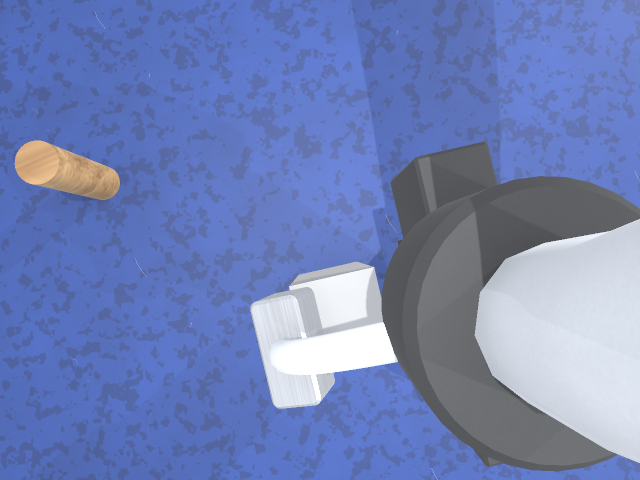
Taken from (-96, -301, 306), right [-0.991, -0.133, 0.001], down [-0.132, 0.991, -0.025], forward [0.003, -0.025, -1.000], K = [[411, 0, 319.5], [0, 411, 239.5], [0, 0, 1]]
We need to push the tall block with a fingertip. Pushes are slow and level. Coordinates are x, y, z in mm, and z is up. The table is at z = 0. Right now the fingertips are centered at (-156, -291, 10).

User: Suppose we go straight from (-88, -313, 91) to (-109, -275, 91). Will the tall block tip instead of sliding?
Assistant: Yes
